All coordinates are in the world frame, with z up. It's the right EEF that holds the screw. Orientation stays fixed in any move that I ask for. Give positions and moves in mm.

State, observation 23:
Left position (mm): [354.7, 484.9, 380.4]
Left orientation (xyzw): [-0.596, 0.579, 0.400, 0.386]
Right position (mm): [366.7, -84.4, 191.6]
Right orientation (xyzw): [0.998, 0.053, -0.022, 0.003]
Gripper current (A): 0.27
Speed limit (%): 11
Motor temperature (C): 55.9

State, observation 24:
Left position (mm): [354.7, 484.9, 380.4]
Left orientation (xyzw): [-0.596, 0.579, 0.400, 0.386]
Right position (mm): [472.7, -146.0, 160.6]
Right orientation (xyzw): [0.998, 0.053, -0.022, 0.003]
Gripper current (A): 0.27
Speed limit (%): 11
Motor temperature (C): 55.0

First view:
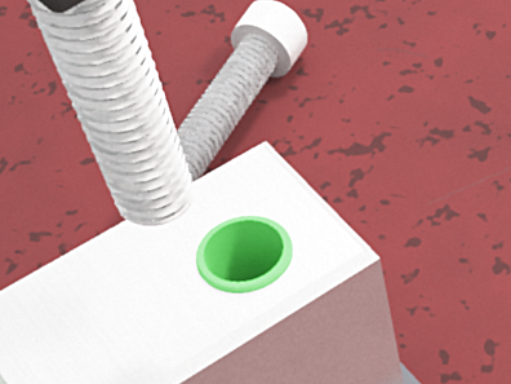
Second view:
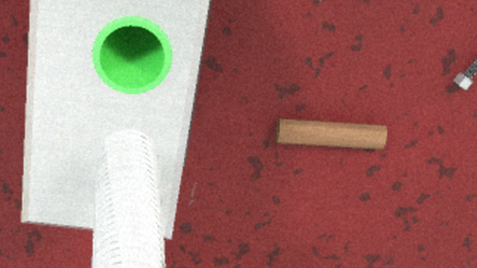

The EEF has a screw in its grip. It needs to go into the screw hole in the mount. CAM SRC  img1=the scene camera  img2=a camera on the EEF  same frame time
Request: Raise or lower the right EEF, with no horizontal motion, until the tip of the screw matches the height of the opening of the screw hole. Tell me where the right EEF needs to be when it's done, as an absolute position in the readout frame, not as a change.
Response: [472.7, -146.0, 138.5]
